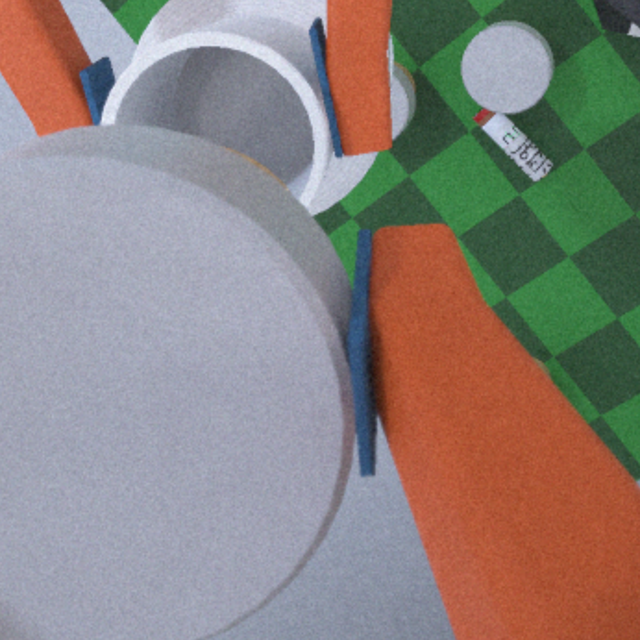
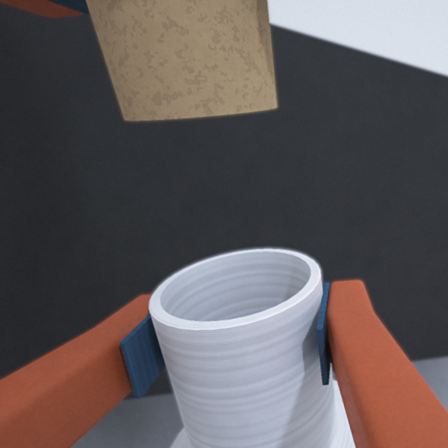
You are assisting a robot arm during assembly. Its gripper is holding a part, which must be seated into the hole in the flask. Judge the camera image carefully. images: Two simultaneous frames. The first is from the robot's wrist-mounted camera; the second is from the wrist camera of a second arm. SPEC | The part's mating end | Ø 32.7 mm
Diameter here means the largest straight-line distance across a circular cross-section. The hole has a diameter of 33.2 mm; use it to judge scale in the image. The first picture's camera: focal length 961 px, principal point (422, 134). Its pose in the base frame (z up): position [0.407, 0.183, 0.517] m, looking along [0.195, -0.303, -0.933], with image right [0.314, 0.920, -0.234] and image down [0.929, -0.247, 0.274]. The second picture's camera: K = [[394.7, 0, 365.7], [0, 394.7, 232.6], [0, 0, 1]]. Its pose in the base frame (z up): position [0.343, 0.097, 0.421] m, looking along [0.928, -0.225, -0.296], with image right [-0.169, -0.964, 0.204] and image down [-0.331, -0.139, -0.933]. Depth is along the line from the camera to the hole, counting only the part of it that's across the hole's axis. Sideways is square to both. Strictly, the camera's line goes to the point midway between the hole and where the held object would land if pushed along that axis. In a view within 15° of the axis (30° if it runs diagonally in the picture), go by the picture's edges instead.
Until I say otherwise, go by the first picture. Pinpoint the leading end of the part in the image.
(194, 259)

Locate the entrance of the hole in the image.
(213, 146)

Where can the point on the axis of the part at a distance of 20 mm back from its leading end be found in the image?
(154, 316)

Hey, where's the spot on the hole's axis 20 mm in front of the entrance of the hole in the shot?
(186, 173)

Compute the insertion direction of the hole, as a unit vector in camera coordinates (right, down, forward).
[-0.02, -0.19, 0.98]

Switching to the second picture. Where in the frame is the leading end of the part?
(205, 112)

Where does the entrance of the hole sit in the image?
(238, 280)

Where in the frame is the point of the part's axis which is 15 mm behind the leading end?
(190, 35)

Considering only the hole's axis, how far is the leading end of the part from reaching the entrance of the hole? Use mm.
36.8 mm

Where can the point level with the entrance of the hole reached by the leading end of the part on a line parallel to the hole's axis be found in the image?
(235, 266)

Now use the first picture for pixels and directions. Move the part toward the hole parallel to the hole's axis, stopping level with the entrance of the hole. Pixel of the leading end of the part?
(241, 190)

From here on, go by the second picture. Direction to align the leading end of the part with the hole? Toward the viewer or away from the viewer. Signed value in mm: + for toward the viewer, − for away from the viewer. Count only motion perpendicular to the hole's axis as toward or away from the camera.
+8.6

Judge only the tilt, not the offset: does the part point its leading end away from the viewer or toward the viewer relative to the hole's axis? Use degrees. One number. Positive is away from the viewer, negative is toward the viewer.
0

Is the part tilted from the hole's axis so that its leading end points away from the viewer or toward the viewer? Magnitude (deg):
0°
